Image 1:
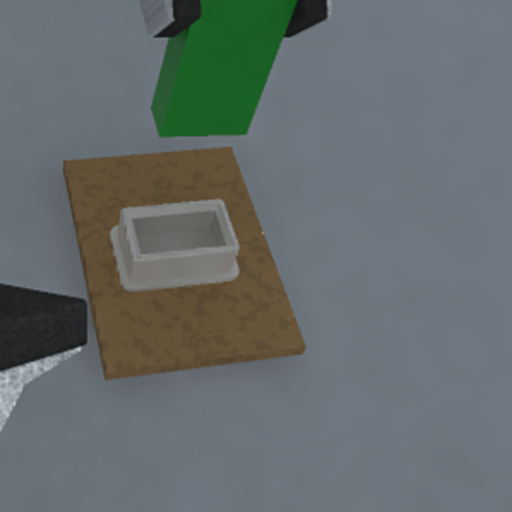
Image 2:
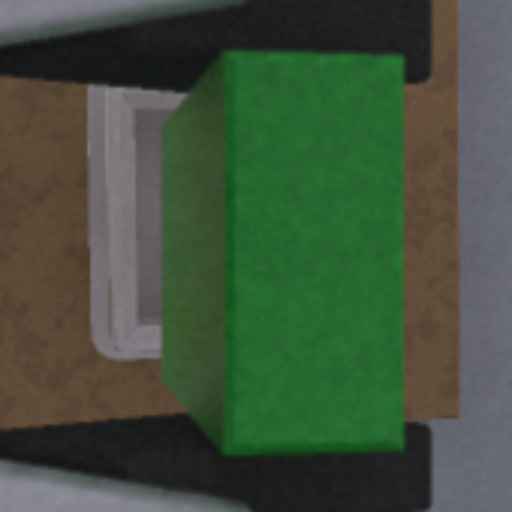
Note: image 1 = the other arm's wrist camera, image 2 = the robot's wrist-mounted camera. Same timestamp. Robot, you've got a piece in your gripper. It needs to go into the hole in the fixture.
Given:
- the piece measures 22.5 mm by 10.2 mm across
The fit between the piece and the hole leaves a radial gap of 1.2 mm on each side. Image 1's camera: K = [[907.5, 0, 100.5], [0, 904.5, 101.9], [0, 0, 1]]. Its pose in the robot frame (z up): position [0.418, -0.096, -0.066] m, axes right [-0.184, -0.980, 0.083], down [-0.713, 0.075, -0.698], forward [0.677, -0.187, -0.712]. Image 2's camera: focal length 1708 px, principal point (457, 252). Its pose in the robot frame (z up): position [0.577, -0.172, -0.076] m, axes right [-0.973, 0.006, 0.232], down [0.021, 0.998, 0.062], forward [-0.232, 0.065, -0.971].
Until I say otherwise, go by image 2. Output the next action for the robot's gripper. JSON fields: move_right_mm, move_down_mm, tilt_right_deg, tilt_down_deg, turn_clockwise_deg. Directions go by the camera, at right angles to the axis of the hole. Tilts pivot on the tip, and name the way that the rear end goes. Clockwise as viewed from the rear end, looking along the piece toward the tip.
{"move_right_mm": 1.2, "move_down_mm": -1.4, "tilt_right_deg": 0, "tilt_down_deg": 4, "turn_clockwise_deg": -1}
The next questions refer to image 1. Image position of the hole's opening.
(179, 228)
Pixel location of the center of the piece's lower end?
(197, 122)
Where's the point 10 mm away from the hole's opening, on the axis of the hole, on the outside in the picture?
(184, 206)
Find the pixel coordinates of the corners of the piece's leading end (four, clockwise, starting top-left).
(152, 110), (233, 109), (243, 135), (160, 137)
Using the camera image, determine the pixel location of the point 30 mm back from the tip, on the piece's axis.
(226, 32)
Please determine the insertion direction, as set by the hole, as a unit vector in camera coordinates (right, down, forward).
[-0.08, 0.70, 0.71]
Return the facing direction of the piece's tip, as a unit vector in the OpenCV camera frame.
[-0.14, 0.70, 0.70]
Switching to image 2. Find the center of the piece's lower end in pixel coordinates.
(219, 252)
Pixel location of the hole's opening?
(192, 217)
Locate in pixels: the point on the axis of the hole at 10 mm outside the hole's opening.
(200, 221)
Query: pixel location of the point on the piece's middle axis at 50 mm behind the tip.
(296, 252)
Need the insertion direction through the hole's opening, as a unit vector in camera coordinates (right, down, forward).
[-0.23, -0.06, 0.97]
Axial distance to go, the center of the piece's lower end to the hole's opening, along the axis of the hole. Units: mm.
43 mm
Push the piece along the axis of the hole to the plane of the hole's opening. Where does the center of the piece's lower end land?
(182, 229)
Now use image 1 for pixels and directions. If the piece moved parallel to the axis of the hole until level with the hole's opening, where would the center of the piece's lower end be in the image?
(173, 225)
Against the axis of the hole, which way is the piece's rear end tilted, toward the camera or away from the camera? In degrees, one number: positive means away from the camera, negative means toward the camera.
2
